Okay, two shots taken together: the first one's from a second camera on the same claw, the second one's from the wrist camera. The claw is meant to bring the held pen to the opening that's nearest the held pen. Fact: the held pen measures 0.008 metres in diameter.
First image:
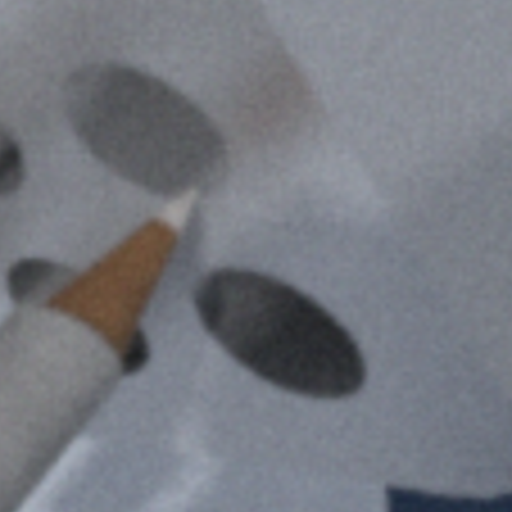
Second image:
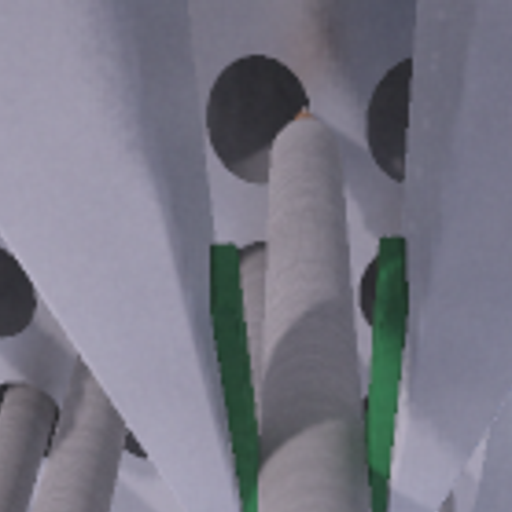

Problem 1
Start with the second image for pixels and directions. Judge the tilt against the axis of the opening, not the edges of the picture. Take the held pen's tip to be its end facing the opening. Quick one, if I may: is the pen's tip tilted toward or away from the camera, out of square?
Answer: Away
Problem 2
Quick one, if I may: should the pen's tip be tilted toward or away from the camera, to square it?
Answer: Toward
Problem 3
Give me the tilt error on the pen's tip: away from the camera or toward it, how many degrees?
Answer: Away from the camera, 3°
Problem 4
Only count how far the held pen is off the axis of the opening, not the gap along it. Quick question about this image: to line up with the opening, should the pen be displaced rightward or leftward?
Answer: It should be displaced leftward.
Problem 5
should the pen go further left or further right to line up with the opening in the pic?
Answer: further left
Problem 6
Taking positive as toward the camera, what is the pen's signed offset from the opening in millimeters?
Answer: +1.9 mm
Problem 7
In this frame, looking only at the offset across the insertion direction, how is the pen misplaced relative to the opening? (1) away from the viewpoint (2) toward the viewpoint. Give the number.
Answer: 2
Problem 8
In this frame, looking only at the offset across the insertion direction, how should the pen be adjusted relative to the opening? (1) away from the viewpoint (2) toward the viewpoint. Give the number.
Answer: 1
